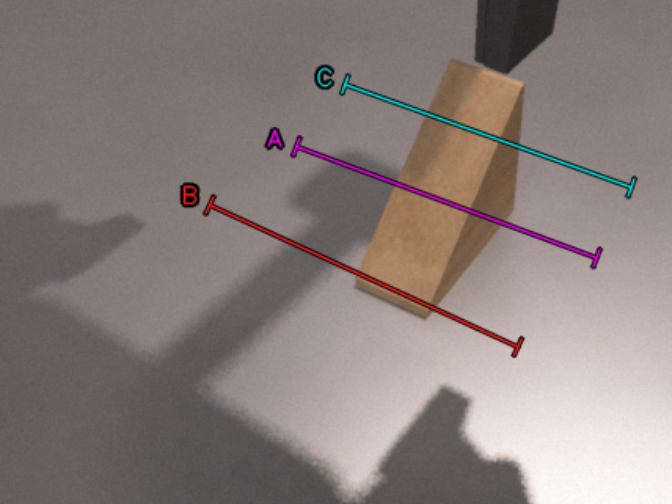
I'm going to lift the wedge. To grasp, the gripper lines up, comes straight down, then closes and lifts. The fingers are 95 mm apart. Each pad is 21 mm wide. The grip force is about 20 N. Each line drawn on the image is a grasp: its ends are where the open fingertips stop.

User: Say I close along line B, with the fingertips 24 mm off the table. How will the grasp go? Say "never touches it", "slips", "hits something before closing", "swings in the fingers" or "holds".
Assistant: never touches it
